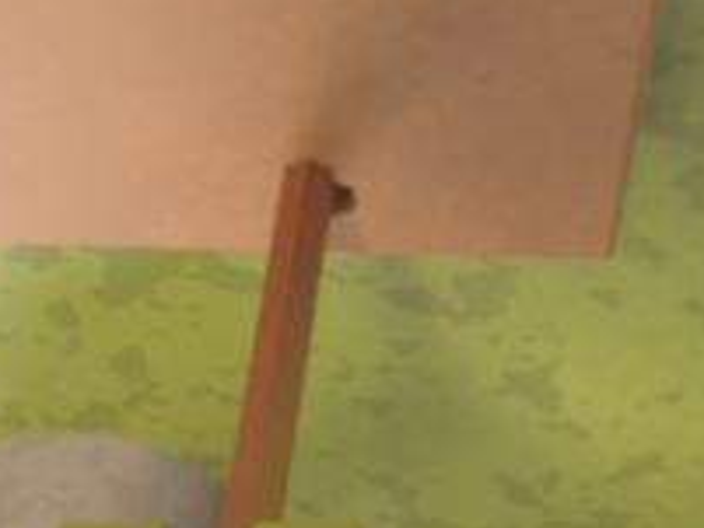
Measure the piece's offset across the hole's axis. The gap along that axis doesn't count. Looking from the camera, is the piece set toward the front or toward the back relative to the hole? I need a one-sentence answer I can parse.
It is set toward the front.
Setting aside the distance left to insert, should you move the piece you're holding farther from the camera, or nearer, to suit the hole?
Farther
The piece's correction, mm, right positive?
1 mm
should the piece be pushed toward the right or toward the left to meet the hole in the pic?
toward the right
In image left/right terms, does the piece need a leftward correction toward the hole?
No
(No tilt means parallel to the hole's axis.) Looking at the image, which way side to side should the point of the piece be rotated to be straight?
Left
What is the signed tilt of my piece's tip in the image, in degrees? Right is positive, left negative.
4°
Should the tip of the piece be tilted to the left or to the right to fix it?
The tip should be tilted to the left.
